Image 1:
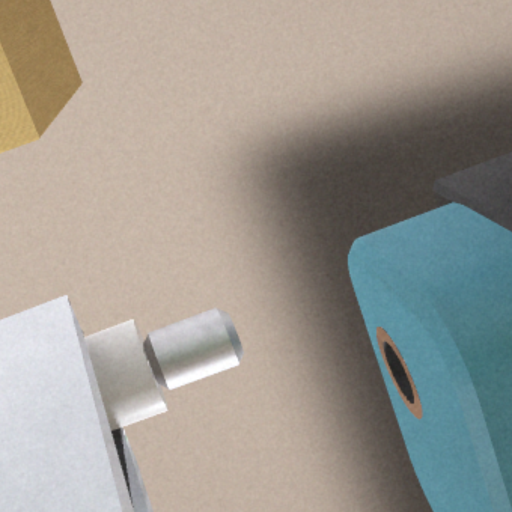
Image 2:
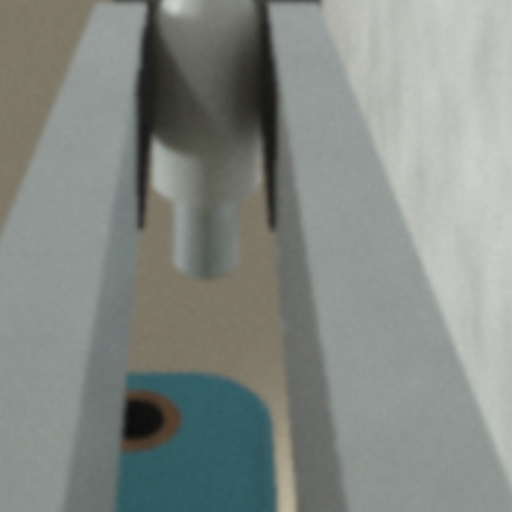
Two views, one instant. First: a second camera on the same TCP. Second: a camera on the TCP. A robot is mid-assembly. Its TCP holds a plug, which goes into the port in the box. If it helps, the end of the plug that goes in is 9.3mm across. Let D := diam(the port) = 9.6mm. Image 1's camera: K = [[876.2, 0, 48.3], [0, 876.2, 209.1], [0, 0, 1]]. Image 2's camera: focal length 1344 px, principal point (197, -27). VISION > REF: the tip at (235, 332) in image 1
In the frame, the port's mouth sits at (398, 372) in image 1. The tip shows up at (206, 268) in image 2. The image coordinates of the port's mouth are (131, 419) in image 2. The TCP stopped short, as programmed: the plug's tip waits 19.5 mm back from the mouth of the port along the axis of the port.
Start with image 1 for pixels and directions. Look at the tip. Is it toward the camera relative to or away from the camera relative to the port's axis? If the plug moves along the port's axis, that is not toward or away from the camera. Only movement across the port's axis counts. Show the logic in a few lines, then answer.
Image 1: tip at (235, 332), port at (398, 372)
Image 2: tip at (206, 268), port at (131, 419)
Let g be the gap along the axis, d the offset away from image 1's camera, and s the offset downward in image 1
s ≈ -13.4 mm
In image 1 it looks 19.5 mm out along the axis: 0.98 g + 0.19 d + 0.01 s = 19.5
In image 2 it looks 11.0 mm across the axis (right is positive): -0.42 d - 0.91 s = 11.0
Solving: g = 19.5 mm, d = 2.8 mm
Answer: away
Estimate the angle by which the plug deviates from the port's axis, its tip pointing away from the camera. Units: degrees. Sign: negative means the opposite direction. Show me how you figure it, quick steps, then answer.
If it were straight, the plug would be seen about 87° from end-on
It's seen about 87° from end-on
Its tail end leans 87 - 87 = 0°
Answer: 0
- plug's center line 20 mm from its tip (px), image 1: (114, 377)
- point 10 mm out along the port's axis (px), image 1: (332, 395)
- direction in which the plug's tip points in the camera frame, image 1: [0.93, -0.36, -0.10]
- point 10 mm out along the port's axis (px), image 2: (130, 359)
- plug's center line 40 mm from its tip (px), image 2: (207, 7)
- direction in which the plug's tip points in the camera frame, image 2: [0.00, 0.95, 0.32]
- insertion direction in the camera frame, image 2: [0.00, 0.95, 0.32]
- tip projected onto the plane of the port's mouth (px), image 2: (205, 382)
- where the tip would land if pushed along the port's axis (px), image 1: (357, 288)
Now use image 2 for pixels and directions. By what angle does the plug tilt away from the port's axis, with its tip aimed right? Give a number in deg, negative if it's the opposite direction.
0
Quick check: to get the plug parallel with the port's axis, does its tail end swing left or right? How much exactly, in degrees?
0°
